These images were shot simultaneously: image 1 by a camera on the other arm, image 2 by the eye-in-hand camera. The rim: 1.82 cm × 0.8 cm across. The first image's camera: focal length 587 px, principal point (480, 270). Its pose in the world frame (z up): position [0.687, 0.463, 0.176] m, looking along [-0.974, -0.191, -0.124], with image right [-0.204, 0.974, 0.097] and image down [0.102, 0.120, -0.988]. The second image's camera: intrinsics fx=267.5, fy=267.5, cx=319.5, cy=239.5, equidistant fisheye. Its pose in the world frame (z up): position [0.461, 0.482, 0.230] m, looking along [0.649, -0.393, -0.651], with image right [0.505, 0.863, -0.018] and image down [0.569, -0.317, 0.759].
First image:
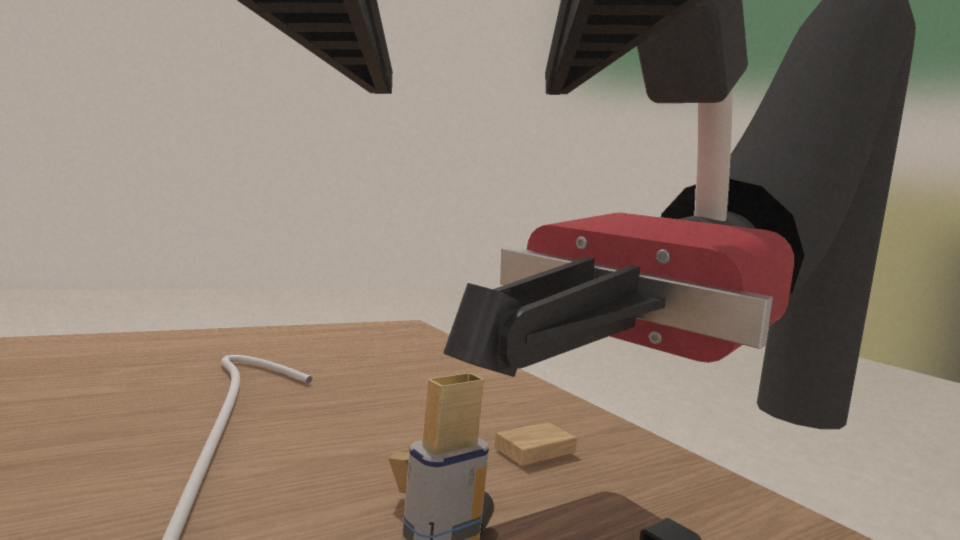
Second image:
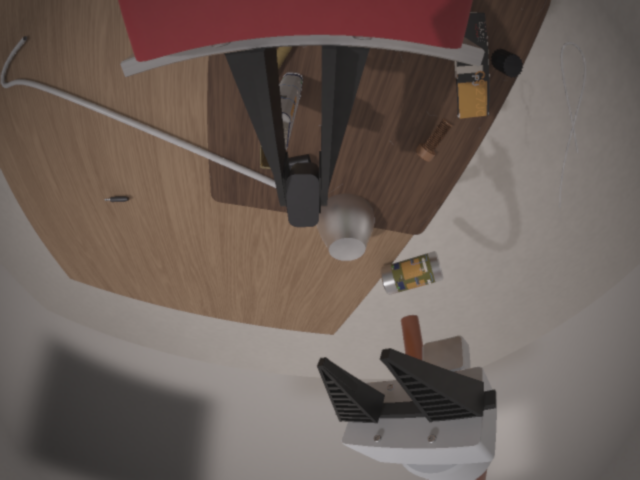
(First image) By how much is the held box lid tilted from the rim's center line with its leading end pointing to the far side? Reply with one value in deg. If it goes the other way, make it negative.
-14.1
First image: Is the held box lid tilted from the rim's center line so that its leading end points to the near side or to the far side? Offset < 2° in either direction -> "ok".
Near side
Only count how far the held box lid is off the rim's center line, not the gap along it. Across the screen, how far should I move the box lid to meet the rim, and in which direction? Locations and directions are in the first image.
6.6 mm to the left
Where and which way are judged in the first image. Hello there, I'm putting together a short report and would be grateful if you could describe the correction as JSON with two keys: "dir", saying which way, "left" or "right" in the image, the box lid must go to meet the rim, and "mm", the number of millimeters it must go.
{"dir": "left", "mm": 6.6}
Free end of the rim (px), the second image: (267, 154)
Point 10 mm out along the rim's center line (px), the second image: (264, 165)
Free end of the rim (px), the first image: (456, 379)
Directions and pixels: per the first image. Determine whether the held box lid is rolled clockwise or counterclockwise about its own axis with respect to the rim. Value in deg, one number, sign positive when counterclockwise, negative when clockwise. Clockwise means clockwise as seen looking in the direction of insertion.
9.3
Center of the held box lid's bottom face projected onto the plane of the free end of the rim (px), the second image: (306, 172)
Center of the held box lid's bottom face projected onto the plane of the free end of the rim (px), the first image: (475, 403)
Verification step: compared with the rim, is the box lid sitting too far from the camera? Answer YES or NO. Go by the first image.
NO
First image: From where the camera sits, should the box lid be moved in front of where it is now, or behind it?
behind
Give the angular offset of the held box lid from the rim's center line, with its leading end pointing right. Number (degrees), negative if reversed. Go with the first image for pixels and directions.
-13.5
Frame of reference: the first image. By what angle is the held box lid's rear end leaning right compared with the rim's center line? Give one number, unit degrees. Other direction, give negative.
13.5
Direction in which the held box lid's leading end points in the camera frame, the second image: [0.00, -0.50, 0.87]
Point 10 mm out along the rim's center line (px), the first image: (459, 349)
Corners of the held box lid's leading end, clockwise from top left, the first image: (437, 351), (486, 366), (519, 378), (471, 364)
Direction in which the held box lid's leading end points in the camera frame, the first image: [-0.33, 0.94, -0.12]
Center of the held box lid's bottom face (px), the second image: (305, 185)
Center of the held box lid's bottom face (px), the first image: (479, 365)
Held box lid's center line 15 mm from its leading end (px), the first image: (496, 316)
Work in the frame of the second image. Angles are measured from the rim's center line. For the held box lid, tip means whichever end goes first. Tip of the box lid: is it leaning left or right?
Right.
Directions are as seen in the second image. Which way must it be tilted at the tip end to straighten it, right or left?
left
